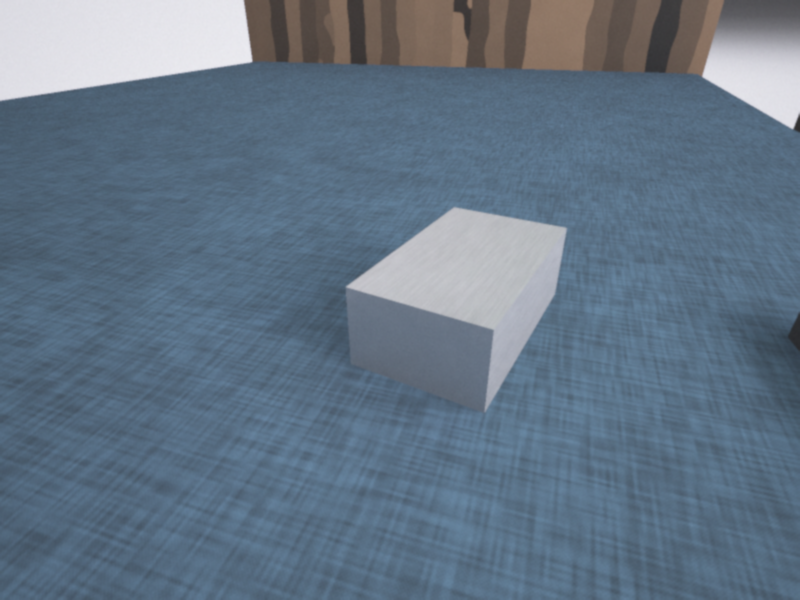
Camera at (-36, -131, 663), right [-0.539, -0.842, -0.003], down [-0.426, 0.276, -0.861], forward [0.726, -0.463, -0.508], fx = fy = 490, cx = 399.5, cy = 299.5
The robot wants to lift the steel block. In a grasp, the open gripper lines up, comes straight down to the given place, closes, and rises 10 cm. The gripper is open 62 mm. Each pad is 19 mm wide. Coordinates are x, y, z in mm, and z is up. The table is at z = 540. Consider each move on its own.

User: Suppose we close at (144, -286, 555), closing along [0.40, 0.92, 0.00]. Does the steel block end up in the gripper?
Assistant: No.

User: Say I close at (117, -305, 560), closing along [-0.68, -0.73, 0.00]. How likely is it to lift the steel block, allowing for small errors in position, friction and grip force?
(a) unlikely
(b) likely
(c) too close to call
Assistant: a
